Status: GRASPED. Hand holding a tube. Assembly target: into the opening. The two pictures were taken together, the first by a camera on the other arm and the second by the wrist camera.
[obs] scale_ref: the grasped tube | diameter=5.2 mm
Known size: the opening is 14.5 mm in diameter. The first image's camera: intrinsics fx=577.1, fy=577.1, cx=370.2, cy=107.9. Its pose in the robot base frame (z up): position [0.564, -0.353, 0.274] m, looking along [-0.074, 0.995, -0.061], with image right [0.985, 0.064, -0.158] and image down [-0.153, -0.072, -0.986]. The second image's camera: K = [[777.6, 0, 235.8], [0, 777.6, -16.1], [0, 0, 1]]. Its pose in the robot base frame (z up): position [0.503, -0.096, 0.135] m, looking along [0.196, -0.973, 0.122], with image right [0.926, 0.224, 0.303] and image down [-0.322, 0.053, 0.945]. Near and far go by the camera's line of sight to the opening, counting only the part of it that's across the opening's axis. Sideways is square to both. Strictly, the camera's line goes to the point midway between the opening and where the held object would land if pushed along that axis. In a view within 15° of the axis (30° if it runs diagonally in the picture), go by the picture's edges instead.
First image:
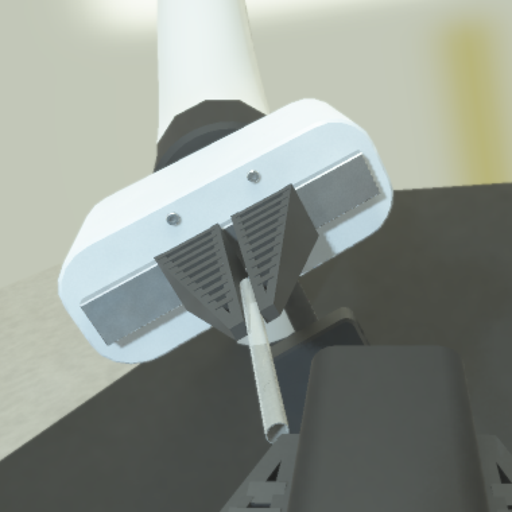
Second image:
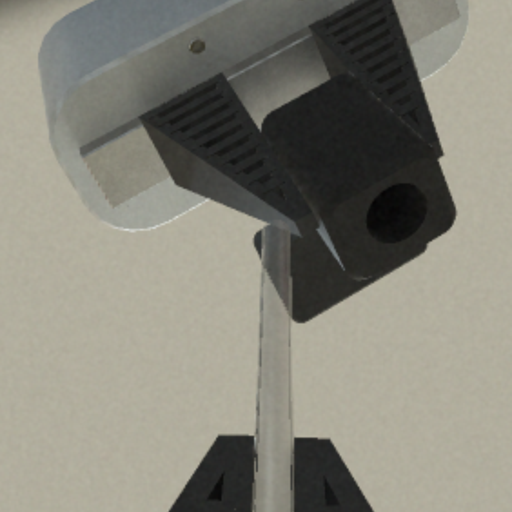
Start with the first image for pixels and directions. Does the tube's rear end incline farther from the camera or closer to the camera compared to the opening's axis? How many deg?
Farther, 10 deg
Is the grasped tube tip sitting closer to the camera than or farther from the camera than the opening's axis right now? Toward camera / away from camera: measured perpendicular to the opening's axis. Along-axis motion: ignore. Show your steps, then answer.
Tip at [277, 433], opening at [391, 395]
Gap along the axis ≈ 8.3 mm
Pushed straight in, it lands at [270, 467]
Its miss has a component of 83.6 px farther from the camera
Scale that way ≈ 3.88 px/mm
Offset = 83.6 / 3.88 = 21.5 mm
Answer: Farther
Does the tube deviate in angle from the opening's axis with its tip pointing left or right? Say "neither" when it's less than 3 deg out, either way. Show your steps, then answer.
Tip at [277, 433]
50 mm back along its center line: [253, 317]
If it were straight, that would be at [306, 292]
The difference has a component of 49.8 px left
At about 3.33 px/mm, that's 49.8 / 3.33 = 15.0 mm
Its rear end leans asin(15.0 / 50) = 17° that way, so its tip points right
Answer: Right
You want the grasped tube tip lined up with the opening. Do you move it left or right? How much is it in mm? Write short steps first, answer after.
Tip at [277, 433], opening at [391, 395]
Gap along the axis ≈ 8.3 mm
Pushed straight in, it lands at [270, 467]
Its miss has a component of 112.9 px left
Scale that way ≈ 5.02 px/mm
Offset = 112.9 / 5.02 = 22.5 mm
Answer: Right, 22.5 mm
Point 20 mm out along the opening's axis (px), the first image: [390, 326]
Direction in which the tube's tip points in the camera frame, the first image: [0.29, 0.16, -0.94]
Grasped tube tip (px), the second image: [276, 231]
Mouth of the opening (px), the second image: [397, 213]
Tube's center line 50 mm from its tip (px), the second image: [273, 467]
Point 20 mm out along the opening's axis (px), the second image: [448, 272]
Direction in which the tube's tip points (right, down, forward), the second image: [0.06, -0.30, 0.95]
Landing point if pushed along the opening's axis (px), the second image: [262, 207]
